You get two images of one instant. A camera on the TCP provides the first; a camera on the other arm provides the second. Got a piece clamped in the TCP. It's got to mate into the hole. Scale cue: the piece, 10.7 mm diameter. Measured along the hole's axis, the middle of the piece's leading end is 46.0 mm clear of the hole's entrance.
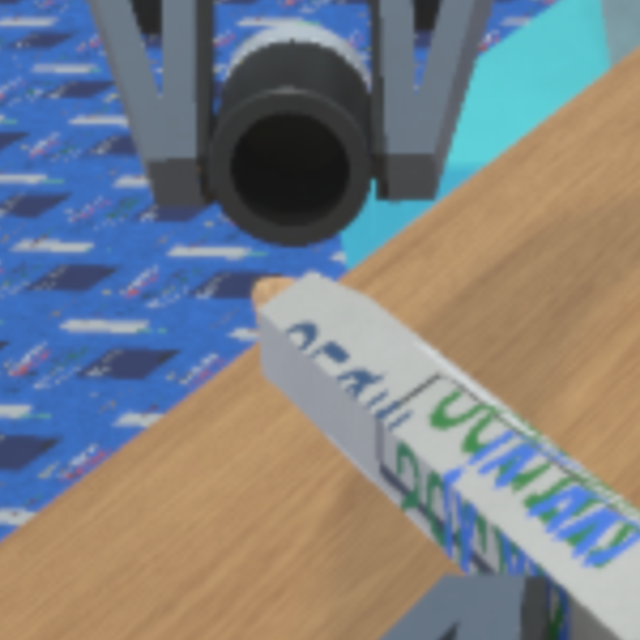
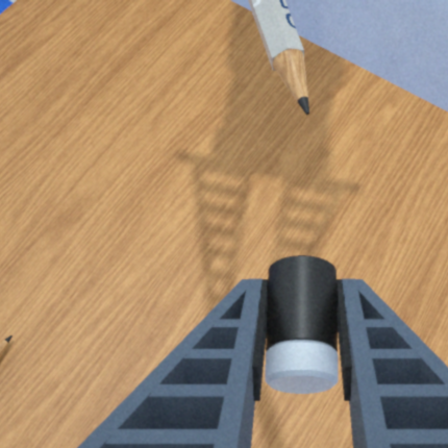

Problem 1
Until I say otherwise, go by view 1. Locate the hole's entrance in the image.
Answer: [290, 169]
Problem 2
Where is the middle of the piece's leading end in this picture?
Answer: [256, 283]
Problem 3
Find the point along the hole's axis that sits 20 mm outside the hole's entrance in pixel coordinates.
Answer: [283, 228]
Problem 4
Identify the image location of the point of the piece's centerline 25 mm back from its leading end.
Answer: [337, 354]
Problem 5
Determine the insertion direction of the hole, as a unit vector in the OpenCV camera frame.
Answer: [-0.11, -0.42, 0.90]
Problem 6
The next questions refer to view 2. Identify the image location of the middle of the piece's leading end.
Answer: [307, 113]
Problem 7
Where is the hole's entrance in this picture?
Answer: [302, 270]
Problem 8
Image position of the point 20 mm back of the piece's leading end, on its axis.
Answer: [286, 56]
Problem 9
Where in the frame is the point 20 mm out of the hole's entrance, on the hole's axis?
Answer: [302, 201]
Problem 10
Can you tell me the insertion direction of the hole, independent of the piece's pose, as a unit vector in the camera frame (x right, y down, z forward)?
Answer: [-0.01, 0.91, -0.42]
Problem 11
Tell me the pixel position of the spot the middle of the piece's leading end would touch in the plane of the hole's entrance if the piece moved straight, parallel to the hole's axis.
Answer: [307, 264]
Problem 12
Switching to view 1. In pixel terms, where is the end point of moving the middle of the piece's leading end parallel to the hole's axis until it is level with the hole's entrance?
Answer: [276, 140]
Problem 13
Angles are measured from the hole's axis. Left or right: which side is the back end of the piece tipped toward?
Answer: Right
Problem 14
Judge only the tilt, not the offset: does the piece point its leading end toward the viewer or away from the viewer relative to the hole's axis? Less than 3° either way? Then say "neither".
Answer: away
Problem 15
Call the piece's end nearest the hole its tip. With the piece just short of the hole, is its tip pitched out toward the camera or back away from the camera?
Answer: Back away from the camera
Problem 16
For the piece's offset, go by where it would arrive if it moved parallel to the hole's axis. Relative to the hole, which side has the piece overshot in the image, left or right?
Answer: Left
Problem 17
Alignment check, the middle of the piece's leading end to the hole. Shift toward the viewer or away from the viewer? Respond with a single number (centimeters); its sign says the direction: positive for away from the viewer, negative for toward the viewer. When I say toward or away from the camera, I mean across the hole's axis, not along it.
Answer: +0.29
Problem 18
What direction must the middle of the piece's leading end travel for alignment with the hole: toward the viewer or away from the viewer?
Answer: away
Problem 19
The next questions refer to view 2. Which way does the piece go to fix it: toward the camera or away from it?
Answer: Away from the camera, 3.1 mm.
